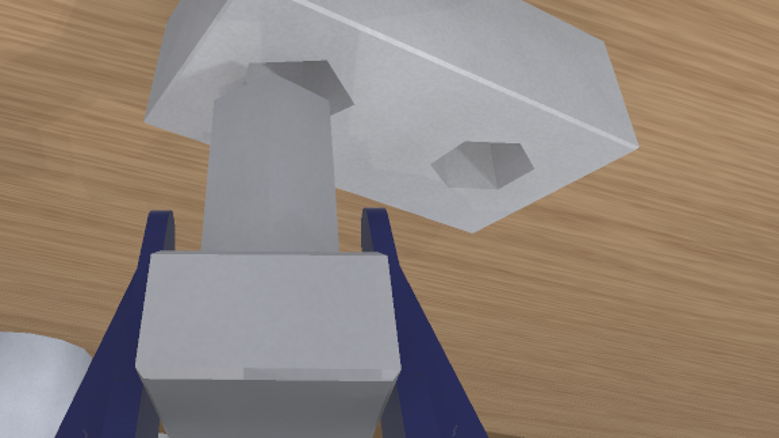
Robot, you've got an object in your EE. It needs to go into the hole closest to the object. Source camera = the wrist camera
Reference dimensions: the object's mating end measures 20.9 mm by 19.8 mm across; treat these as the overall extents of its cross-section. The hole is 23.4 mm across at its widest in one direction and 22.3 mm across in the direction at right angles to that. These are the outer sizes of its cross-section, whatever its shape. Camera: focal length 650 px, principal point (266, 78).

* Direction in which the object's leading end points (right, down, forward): [0.01, -0.74, 0.67]

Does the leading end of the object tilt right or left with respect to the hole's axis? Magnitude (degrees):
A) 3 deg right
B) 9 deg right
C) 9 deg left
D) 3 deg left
D

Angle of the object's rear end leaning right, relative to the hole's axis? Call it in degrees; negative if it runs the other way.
+3
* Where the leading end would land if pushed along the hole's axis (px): (274, 83)

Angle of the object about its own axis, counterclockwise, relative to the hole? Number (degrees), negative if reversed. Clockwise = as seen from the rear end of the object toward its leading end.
+29

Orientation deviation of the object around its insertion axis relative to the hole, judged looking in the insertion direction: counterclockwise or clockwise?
counterclockwise

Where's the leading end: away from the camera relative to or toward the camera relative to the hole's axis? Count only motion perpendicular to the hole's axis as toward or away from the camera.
Toward

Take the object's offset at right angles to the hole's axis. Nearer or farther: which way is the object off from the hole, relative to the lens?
Nearer
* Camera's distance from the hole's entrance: 12.7 cm
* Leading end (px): (271, 112)
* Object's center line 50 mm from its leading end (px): (268, 403)
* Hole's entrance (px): (293, 94)

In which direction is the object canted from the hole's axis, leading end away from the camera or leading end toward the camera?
Away

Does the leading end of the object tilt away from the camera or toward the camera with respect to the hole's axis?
Away
